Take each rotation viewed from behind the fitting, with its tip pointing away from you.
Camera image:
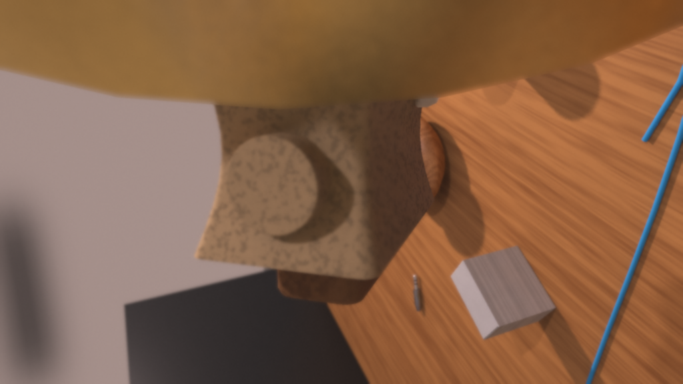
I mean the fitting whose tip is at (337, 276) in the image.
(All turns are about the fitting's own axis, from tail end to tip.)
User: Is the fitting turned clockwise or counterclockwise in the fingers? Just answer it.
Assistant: clockwise
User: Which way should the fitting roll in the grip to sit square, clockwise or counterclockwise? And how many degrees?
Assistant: 19° counterclockwise
